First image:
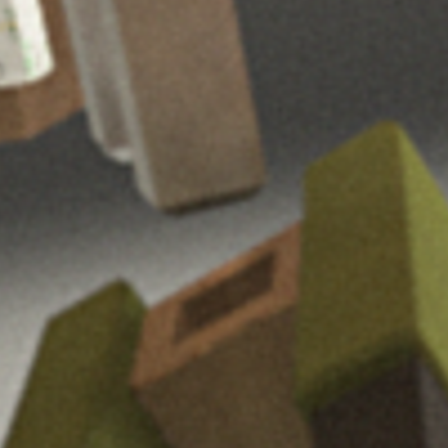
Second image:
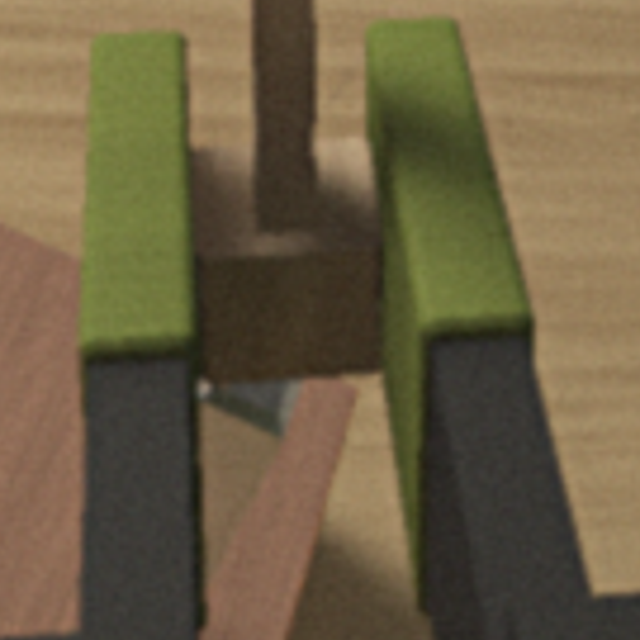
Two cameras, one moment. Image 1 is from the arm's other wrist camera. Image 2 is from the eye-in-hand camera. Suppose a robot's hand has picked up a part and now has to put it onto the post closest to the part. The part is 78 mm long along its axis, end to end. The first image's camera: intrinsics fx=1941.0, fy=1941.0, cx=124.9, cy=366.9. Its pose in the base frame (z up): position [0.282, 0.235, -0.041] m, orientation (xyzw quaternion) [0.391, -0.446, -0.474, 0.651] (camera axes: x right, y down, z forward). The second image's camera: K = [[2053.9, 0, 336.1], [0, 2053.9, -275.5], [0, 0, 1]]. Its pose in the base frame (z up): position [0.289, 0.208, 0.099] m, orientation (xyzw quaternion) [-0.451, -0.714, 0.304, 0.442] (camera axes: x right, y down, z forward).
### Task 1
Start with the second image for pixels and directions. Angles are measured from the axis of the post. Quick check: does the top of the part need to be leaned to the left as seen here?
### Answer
No.
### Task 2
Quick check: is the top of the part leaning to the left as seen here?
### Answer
Yes.
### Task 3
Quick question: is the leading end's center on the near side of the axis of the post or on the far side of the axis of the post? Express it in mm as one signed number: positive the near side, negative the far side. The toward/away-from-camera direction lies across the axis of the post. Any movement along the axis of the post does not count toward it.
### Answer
0
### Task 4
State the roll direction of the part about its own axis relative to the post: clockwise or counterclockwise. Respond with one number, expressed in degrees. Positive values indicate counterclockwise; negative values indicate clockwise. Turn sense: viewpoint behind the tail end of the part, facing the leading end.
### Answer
+16.8
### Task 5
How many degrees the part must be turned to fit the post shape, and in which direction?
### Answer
16.8° clockwise
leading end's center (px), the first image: (224, 296)
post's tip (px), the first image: (205, 202)
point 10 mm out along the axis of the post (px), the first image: (236, 352)
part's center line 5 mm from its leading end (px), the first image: (266, 358)
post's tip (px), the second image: (257, 381)
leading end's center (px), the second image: (286, 322)
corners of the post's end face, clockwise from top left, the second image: (237, 348), (292, 374), (278, 415), (222, 389)
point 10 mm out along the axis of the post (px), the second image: (302, 289)
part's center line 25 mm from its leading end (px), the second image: (281, 44)
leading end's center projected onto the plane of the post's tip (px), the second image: (258, 379)
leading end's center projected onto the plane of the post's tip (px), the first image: (204, 201)
